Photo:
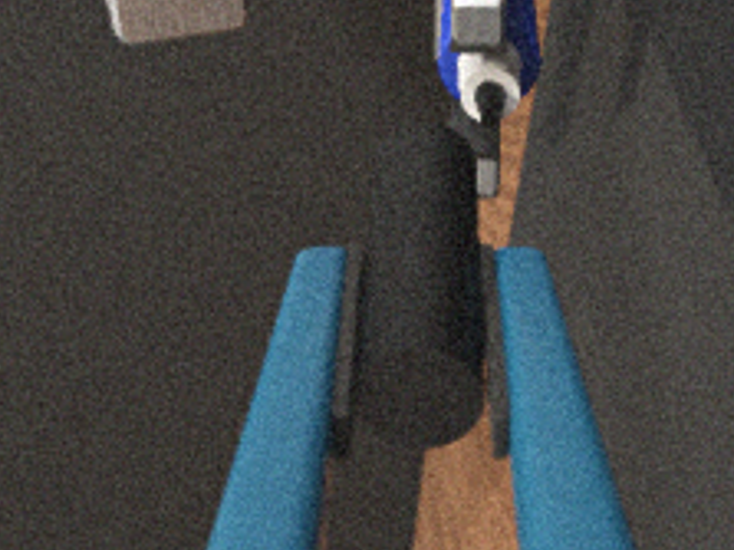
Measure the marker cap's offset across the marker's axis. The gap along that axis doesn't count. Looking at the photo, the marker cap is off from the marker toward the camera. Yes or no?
No

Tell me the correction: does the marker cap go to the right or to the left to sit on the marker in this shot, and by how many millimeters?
To the right, 7.8 millimeters

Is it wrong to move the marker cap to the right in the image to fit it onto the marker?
No

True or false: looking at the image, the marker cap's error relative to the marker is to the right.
False
